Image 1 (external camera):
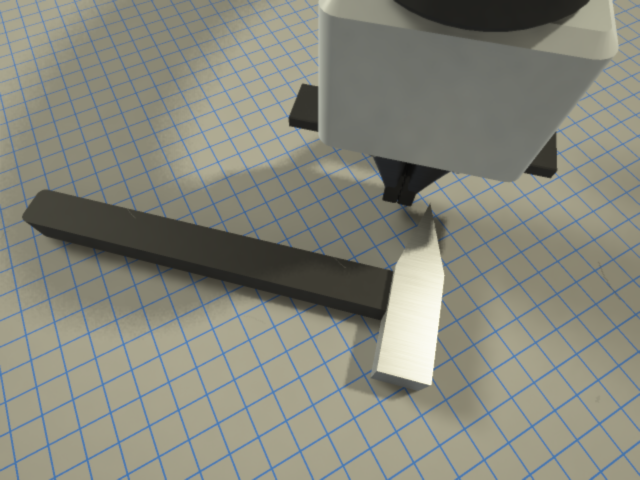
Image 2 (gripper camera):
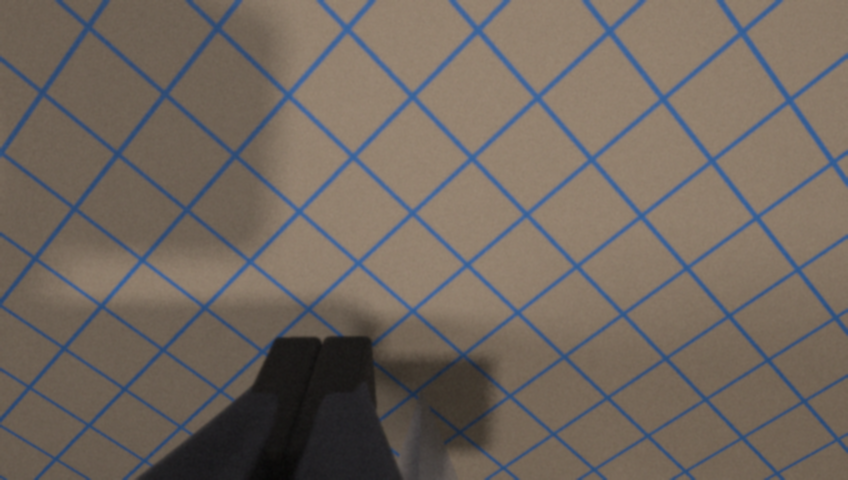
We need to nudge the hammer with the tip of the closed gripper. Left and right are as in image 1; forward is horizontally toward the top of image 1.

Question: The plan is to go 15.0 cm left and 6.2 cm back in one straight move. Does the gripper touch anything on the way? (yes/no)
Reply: yes
